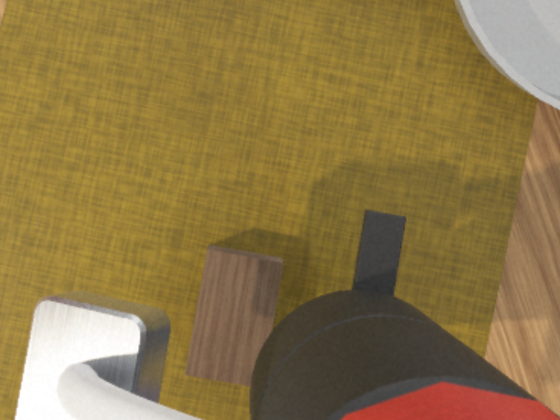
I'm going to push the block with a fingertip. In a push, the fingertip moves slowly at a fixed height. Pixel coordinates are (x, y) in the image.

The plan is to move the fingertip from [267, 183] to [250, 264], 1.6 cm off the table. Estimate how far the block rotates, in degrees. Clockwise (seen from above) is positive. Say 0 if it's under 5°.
0
